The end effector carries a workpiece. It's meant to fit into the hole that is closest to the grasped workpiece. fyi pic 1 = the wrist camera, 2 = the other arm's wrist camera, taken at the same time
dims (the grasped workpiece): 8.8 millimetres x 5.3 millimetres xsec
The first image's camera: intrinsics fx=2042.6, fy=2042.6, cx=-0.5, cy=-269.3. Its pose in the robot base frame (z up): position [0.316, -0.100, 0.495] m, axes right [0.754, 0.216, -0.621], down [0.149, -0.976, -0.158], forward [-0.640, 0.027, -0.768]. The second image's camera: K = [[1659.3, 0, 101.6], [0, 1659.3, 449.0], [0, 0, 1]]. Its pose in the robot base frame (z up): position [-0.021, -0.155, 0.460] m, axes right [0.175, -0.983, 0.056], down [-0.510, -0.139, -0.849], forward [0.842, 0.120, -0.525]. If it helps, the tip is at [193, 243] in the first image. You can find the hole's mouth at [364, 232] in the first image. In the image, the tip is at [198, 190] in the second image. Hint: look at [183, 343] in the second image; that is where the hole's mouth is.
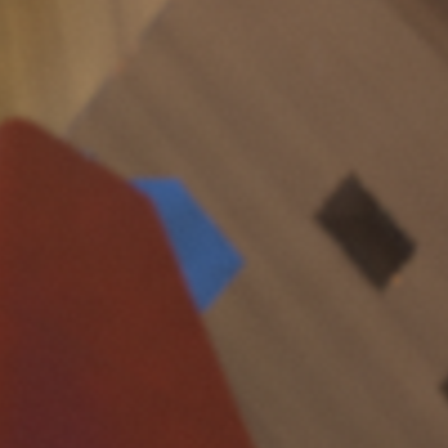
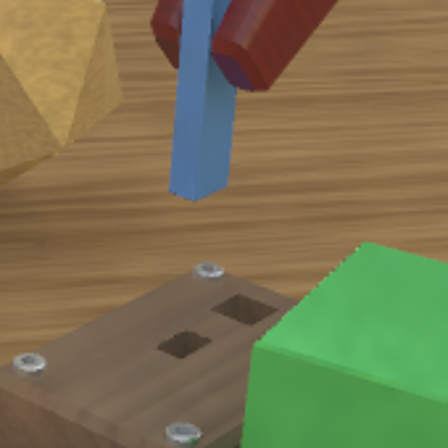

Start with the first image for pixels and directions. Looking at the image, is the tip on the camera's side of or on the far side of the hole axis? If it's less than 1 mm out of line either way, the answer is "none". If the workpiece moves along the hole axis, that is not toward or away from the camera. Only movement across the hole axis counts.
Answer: none
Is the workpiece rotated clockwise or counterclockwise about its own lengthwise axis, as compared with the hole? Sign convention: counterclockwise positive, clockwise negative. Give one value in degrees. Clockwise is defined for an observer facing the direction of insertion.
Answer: 0
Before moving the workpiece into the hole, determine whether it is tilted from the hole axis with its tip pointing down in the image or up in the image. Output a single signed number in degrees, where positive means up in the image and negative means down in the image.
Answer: 0
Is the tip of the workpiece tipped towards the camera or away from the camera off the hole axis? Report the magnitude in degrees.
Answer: 0 degrees
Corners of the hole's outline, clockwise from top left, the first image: [350, 171], [419, 248], [379, 294], [312, 216]
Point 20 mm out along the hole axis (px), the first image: [246, 239]
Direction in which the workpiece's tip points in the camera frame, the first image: [0.62, 0.16, 0.77]
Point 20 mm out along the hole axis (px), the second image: [193, 236]
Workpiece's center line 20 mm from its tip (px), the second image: [208, 71]
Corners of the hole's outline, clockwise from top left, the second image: [153, 347], [186, 329], [213, 340], [181, 358]
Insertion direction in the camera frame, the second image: [-0.06, 0.85, 0.53]
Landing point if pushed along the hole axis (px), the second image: [184, 343]
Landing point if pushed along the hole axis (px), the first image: [365, 233]
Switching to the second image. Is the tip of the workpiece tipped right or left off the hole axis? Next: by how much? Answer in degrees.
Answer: 0 degrees
